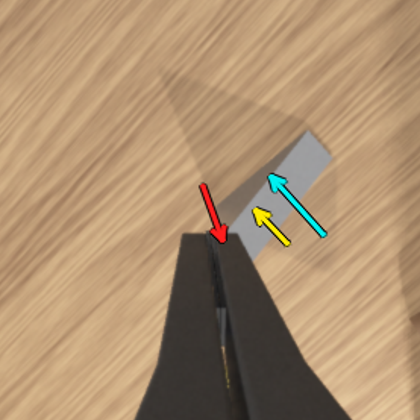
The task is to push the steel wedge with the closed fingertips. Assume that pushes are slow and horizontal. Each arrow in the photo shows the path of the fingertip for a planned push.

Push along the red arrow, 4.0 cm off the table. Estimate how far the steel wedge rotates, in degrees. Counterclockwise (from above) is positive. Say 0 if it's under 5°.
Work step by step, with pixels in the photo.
The push goes from (202, 185) to (222, 240).
In the photo, it goes mostly down.
The center of mass is at (262, 203). Projected to the push's height, it's at (268, 219).
The push's line passes left of the center of mass.
Pushing down, left of the center of mass, turns it counterclockwise.
Answer: 18
